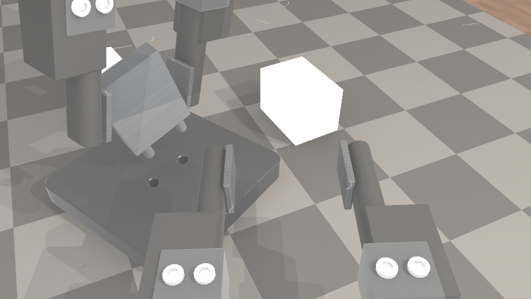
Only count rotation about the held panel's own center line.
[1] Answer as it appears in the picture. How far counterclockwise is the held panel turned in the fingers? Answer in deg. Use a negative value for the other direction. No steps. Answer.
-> -15
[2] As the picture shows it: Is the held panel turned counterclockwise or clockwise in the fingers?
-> clockwise
